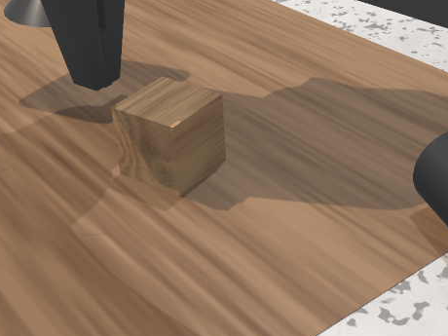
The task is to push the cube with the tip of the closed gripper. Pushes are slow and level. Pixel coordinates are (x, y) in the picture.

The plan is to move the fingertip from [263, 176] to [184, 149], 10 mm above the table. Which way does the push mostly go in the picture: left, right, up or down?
left

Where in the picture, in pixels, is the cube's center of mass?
[170, 134]

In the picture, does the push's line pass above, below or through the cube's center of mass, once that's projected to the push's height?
Through it

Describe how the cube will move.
It slides along with almost no turn.
